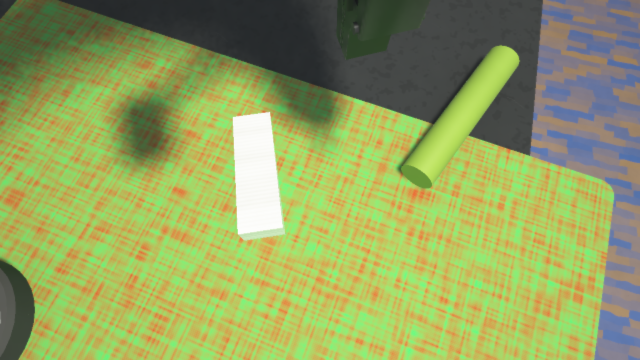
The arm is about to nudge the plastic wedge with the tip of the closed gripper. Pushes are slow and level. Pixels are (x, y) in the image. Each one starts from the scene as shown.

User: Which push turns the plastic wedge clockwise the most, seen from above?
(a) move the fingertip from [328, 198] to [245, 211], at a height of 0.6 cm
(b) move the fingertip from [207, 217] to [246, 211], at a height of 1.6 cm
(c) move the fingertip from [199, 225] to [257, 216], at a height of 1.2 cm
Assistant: (a)

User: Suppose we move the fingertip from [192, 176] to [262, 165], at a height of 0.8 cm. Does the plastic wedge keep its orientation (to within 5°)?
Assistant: No

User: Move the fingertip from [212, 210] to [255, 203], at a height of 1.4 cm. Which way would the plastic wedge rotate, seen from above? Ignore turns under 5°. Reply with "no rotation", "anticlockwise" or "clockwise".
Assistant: anticlockwise

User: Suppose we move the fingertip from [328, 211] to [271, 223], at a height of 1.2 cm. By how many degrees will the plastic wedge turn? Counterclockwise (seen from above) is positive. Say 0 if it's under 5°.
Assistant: -19

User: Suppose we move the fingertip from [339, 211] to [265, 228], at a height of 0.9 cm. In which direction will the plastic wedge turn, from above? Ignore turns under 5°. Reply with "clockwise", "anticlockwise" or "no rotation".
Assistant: clockwise

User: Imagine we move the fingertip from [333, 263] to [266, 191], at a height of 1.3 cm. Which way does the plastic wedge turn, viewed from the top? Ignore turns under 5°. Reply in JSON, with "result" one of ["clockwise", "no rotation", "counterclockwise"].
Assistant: {"result": "clockwise"}
